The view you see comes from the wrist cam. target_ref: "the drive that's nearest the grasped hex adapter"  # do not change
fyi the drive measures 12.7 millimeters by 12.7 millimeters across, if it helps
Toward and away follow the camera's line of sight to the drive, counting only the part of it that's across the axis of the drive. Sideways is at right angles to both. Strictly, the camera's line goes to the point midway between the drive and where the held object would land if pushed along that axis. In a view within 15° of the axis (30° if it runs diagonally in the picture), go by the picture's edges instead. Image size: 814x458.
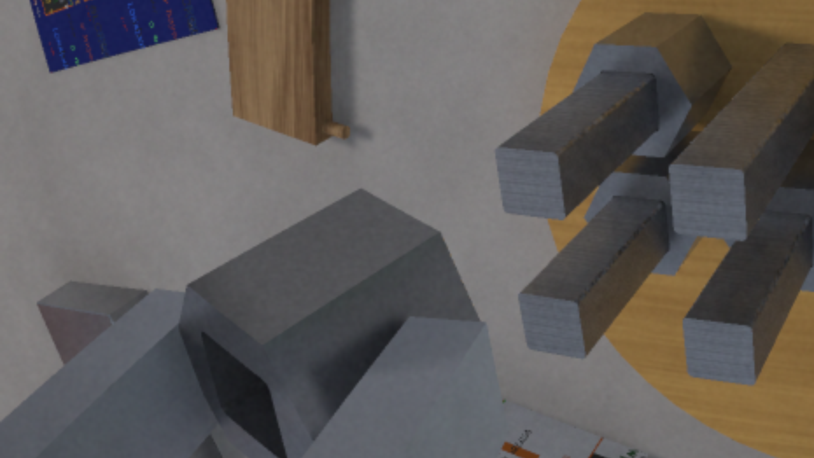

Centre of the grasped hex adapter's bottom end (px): (406, 288)
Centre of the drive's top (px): (529, 183)
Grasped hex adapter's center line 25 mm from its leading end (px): (261, 386)
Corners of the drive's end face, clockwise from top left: (494, 146), (557, 153), (565, 220), (503, 212)
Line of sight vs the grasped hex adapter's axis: 58 deg
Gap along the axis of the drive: 46.5 mm
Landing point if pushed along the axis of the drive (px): (564, 154)
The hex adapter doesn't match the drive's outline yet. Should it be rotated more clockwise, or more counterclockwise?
It should be rotated more counterclockwise.
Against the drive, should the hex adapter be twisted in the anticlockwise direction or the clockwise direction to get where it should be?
anticlockwise
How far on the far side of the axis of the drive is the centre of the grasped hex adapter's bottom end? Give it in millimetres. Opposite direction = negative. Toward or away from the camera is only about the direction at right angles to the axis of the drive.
-10.0
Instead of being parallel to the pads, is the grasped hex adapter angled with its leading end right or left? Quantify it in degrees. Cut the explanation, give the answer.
Right, 22 deg
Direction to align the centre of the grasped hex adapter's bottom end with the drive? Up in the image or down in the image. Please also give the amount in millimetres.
0.0 mm
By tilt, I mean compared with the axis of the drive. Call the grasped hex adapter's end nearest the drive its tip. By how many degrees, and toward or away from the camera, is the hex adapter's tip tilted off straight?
9 degrees, toward the camera.
